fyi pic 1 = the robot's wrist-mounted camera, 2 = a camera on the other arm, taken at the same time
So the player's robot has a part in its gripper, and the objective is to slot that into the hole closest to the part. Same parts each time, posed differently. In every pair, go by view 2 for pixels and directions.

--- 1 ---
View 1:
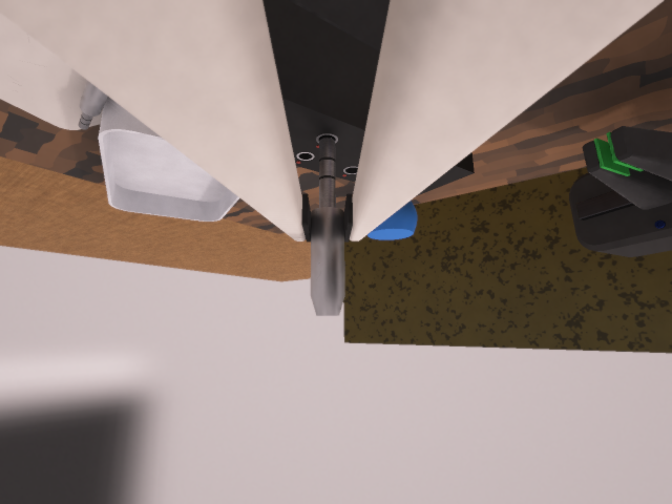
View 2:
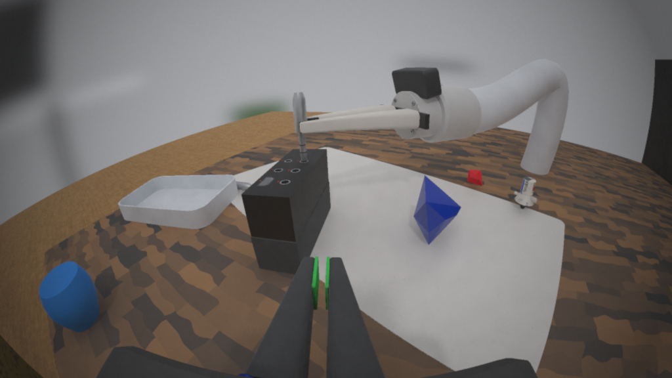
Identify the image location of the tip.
(304, 161)
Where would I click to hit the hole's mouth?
(304, 161)

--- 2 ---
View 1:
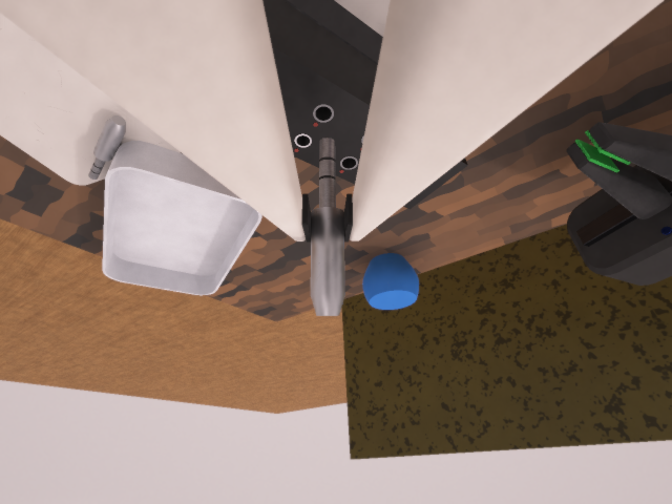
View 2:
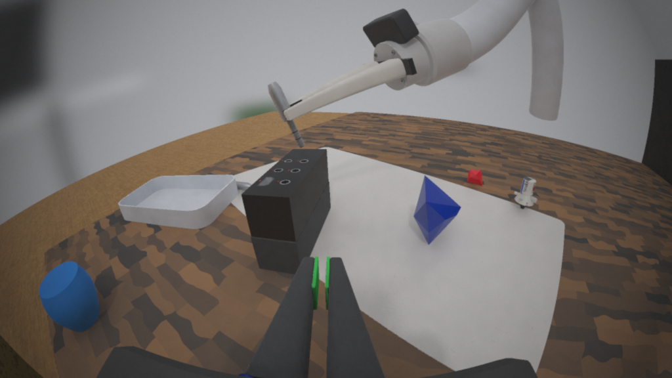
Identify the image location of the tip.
(302, 146)
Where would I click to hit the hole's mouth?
(304, 161)

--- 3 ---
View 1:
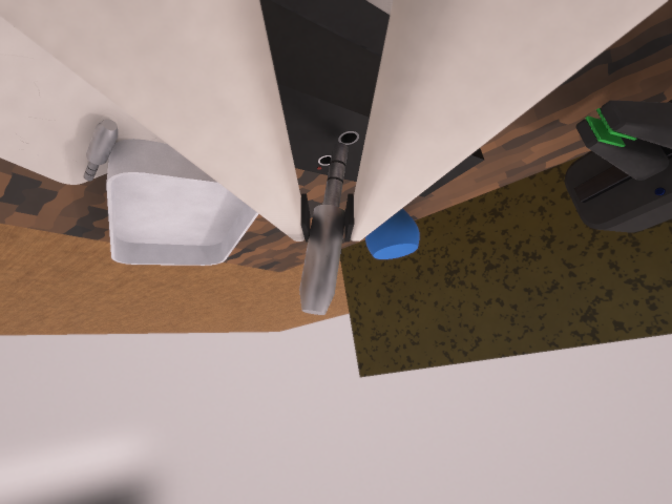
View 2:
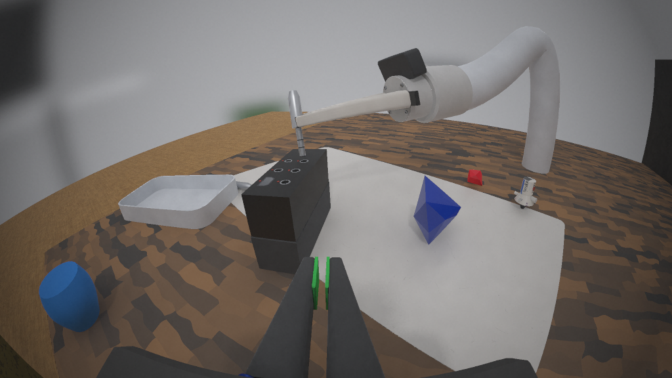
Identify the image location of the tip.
(302, 156)
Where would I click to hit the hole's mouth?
(304, 161)

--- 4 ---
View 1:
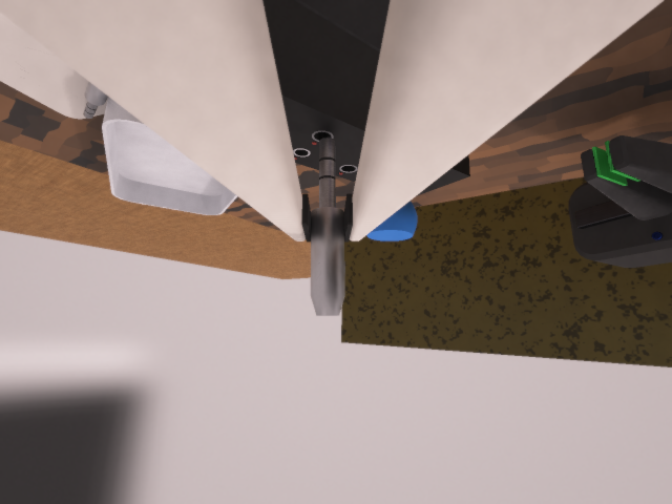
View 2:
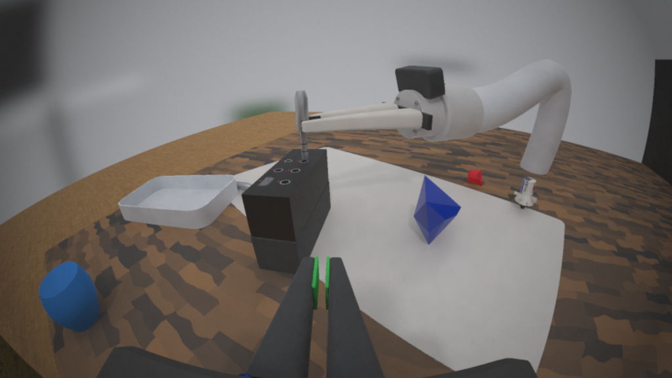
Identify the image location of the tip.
(305, 159)
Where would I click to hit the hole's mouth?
(304, 161)

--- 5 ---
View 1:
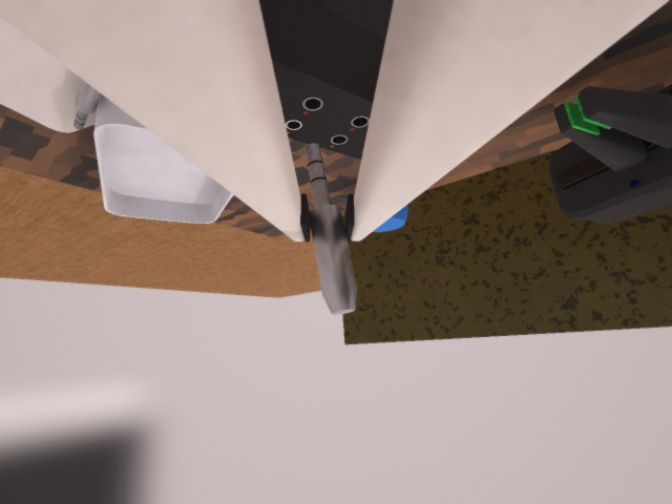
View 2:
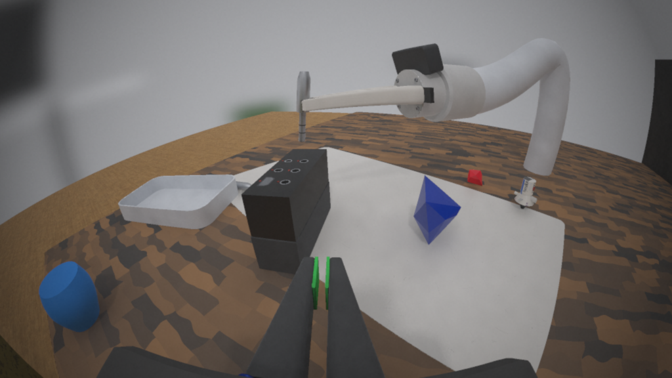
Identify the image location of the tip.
(301, 141)
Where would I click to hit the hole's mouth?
(304, 161)
